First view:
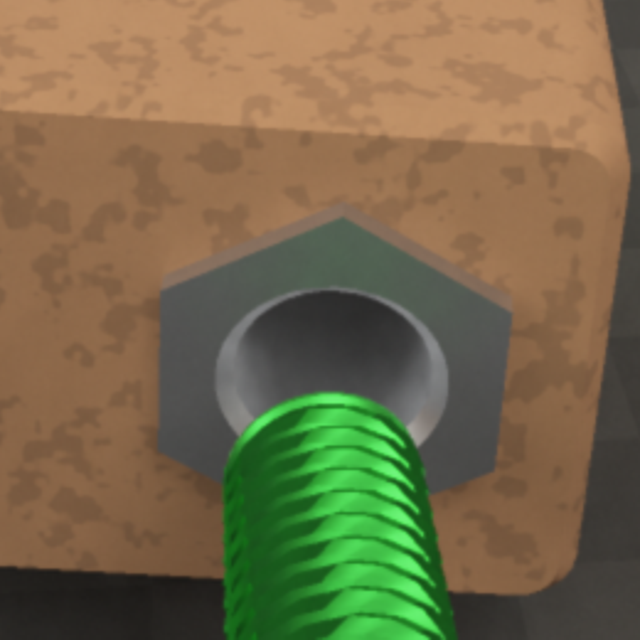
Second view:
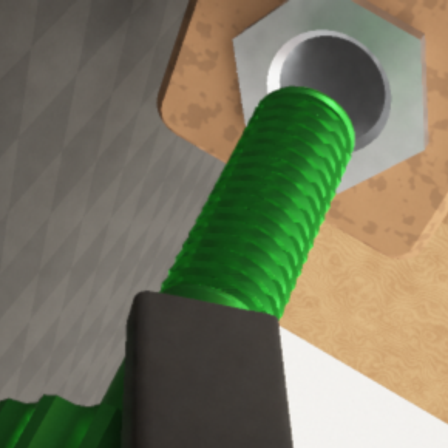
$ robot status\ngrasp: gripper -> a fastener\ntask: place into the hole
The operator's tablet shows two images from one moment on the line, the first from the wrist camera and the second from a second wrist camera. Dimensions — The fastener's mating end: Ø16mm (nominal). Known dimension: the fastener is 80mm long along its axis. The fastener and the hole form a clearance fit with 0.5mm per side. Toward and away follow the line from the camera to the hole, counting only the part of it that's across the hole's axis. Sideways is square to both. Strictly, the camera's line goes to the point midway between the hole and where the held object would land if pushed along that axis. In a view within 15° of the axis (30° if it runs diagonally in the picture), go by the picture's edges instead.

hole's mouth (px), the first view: x=332, y=383
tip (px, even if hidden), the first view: x=322, y=473
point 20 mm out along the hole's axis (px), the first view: x=315, y=560
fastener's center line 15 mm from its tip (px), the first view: x=336, y=603
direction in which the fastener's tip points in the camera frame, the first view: [-0.15, -0.31, 0.94]
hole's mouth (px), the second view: x=328, y=94
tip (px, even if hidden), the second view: x=304, y=130
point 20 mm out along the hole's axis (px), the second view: x=279, y=158
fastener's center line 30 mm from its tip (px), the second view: x=236, y=272
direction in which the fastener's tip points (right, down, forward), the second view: [0.35, -0.78, 0.52]
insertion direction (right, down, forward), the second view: [0.42, -0.66, 0.62]
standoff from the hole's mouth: 11 mm
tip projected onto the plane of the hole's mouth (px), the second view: x=330, y=95
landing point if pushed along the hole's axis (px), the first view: x=331, y=380

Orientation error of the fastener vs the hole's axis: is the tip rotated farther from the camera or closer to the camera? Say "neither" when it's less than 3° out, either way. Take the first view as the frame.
farther

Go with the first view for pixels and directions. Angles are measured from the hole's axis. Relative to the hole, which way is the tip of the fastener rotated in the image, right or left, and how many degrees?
Left, 7 degrees

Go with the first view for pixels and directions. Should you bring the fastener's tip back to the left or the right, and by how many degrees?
The right, 7°

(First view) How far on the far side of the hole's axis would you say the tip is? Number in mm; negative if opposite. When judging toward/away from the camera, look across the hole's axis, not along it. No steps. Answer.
0

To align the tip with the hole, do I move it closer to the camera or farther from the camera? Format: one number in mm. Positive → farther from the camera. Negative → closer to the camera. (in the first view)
0
